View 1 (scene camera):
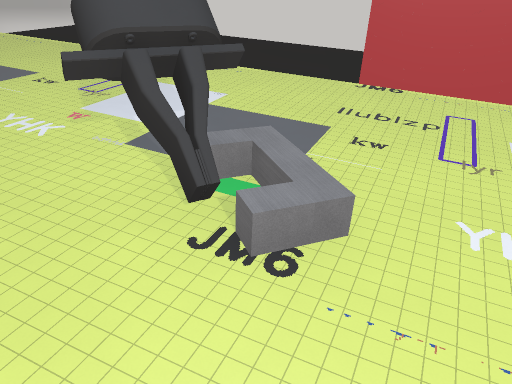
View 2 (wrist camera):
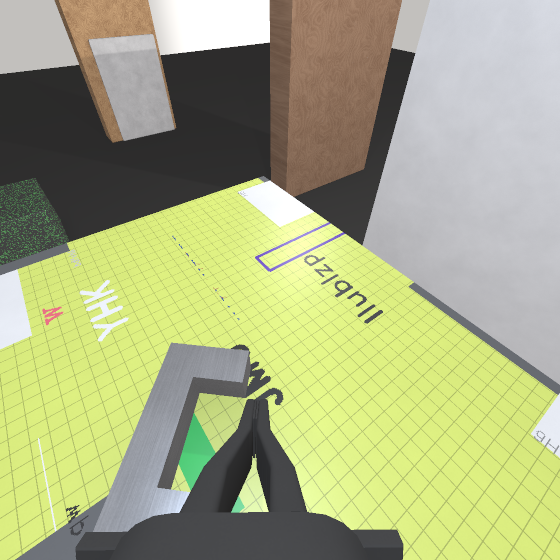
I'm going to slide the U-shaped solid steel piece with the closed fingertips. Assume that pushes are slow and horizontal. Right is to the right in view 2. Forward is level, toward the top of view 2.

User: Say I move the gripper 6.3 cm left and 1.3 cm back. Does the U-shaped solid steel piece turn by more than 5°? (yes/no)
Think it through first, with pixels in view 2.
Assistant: The push goes from (257, 417) to (142, 441).
In view 2, it goes mostly left.
The center of mass is at (180, 432).
The push's line passes through the center of mass.
Pushing left, through the center of mass, slides it with almost no turn.
Answer: no

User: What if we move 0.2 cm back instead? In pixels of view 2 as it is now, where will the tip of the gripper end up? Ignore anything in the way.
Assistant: (257, 420)

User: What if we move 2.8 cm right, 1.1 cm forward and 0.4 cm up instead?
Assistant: (304, 396)

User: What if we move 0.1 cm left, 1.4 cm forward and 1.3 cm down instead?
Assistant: (257, 403)

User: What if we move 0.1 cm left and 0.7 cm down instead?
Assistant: (256, 421)
